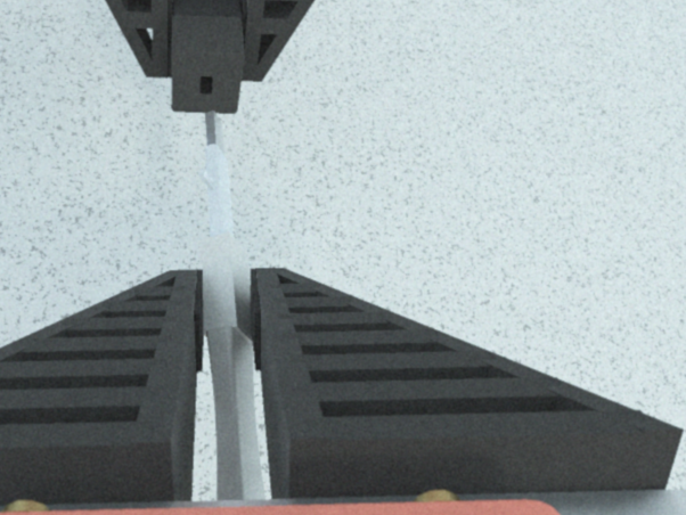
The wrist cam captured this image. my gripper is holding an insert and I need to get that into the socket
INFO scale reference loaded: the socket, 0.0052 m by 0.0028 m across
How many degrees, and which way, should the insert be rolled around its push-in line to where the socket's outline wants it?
28° clockwise.

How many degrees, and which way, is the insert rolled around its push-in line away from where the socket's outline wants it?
28° counterclockwise.

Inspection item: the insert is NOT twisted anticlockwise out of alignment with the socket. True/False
False

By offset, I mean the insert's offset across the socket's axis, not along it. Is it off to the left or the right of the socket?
right

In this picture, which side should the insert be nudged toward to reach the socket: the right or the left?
It should be nudged toward the left.

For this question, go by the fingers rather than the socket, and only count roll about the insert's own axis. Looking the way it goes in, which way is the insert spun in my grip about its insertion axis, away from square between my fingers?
Counterclockwise

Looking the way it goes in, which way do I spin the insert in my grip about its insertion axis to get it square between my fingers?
Clockwise

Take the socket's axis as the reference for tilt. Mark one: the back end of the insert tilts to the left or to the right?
right

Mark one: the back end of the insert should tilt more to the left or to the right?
left
